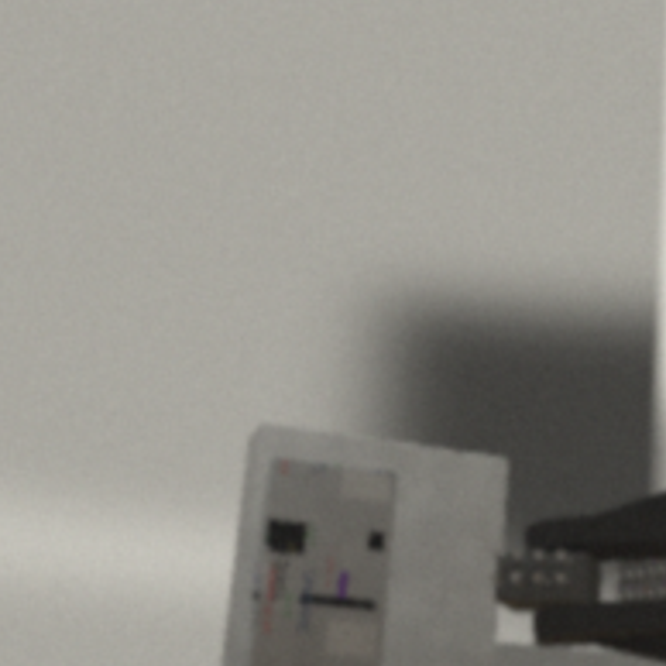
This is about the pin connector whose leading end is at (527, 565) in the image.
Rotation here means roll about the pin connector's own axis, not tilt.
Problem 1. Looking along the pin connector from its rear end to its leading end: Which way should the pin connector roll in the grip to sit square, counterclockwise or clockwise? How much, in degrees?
clockwise, 9°
